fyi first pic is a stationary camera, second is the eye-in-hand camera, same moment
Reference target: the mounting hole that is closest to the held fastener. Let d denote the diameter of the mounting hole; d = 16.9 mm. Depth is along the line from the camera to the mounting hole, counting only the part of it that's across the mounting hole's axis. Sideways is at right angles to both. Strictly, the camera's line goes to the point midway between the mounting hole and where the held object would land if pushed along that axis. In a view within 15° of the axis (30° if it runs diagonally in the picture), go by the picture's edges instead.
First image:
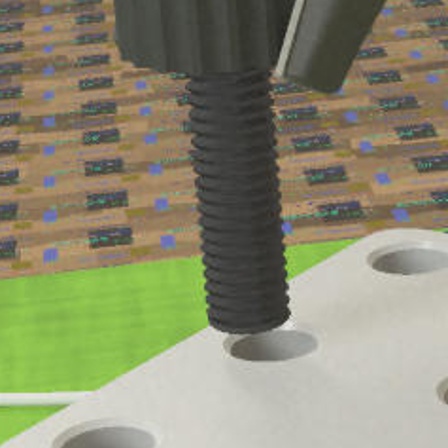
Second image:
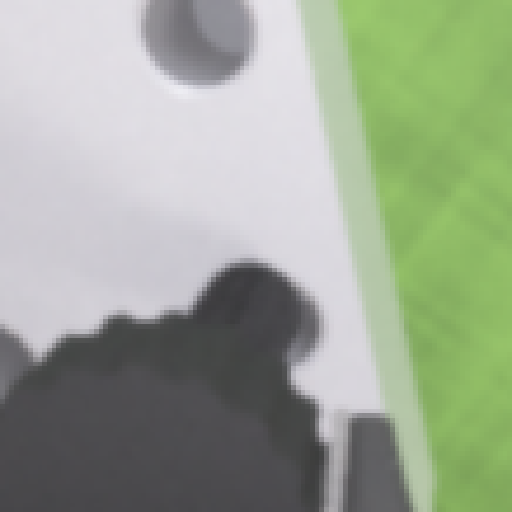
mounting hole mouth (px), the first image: (273, 341)
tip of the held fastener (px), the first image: (249, 319)
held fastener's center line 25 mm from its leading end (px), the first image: (238, 192)
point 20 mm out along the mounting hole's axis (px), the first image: (264, 242)
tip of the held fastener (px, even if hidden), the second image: (252, 306)
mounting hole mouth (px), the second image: (266, 328)
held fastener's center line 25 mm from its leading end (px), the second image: (219, 369)
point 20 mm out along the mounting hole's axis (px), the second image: (244, 376)
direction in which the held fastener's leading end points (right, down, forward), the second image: [0.01, -0.33, 0.94]
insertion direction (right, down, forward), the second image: [0.00, -0.32, 0.95]
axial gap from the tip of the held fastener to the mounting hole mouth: 7 mm
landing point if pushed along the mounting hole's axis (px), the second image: (259, 292)
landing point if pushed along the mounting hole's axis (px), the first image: (252, 352)

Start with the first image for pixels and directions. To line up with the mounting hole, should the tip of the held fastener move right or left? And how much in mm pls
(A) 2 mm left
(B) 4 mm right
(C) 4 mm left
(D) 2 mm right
B

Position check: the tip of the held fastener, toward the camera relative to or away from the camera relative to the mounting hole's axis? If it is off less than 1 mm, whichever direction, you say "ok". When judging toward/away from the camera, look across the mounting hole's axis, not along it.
toward

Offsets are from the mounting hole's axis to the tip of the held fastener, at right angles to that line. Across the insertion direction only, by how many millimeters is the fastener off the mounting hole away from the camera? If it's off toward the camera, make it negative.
-5 mm

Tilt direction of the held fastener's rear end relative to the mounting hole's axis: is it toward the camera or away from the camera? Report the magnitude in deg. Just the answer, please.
0°
